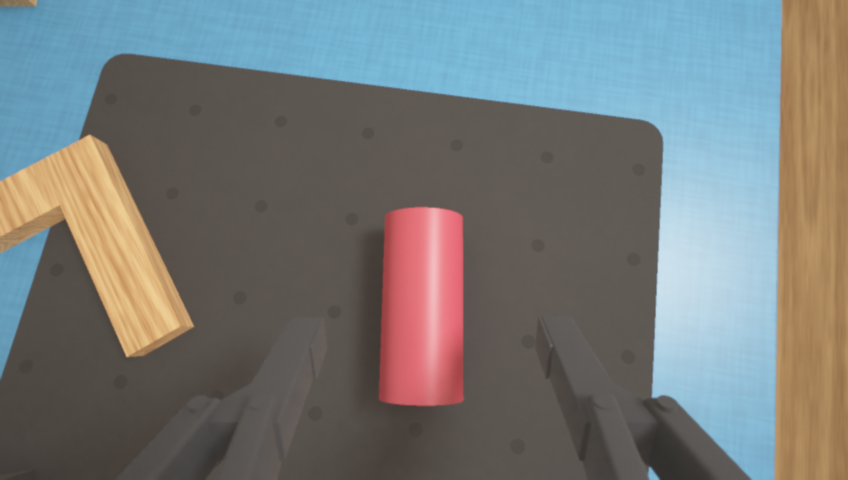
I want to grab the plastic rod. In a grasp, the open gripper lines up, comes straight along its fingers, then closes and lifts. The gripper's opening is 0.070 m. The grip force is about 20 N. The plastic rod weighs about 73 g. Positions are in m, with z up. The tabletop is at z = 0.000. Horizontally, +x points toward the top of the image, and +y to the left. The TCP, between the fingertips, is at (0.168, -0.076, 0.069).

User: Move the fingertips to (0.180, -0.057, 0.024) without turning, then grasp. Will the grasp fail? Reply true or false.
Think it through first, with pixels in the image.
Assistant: Open fingertips: (308, 306) and (469, 306)
Their height above the table: 0.024 m
Way in: clear.
The fingers overlap it by 0.019 m from their tips.
Width at the pads: 0.035 m
Once gripped, the pads press on it about 10° from head-on.
Weight: about 73 g
Center of mass: (422, 305)
The pads can hold that.
Answer: false

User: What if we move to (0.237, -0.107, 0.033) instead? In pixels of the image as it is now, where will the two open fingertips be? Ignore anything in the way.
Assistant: (422, 173) and (582, 171)

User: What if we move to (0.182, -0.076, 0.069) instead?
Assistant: (327, 292) and (534, 291)

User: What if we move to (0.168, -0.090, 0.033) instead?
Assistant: (380, 333) and (551, 333)

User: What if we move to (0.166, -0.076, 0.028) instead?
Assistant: (347, 340) and (514, 340)
